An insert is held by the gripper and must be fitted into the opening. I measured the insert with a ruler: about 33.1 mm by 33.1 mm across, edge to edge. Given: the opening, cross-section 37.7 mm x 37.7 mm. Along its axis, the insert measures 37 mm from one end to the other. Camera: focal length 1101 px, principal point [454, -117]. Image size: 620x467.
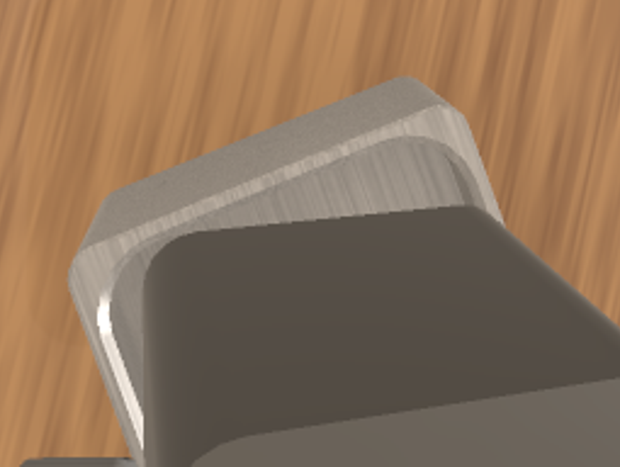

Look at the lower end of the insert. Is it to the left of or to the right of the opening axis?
Left
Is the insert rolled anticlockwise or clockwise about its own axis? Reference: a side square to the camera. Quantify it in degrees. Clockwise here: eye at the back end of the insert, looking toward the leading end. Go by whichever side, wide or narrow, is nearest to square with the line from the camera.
22° clockwise
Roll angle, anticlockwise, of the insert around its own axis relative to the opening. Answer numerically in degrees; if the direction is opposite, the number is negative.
-19
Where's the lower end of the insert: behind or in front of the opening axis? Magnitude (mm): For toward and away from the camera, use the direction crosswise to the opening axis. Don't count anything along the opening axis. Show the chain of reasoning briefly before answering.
Leading end at [334, 401], opening at [337, 370]
Gap along the axis ≈ 11.6 mm
Pushed straight in, it lands at [324, 354]
Its miss has a component of 20.0 px toward the viewer
Scale that way ≈ 9.98 px/mm
Offset = 20.0 / 9.98 = 2.0 mm
Answer: 2.0 mm in front
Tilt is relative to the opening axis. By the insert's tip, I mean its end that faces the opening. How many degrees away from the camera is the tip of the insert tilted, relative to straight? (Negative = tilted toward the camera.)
-4°
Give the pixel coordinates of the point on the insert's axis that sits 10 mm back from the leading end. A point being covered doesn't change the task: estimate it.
[358, 456]
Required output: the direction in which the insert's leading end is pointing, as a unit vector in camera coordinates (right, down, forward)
[-0.30, 0.00, 0.96]
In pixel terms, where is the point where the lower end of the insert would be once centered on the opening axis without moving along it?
[349, 420]
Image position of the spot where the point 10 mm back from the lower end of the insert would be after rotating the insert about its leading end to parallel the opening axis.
[346, 452]
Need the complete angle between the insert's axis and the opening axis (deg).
6
